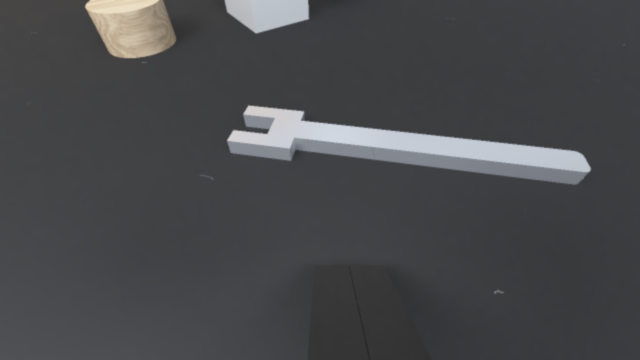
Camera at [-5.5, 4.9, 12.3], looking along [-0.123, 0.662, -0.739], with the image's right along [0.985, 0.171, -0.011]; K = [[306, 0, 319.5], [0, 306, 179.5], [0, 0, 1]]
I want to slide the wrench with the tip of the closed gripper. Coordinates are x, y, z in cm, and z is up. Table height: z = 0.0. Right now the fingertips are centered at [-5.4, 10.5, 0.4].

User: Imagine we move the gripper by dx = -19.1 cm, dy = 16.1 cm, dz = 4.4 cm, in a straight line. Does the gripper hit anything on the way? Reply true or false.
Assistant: false
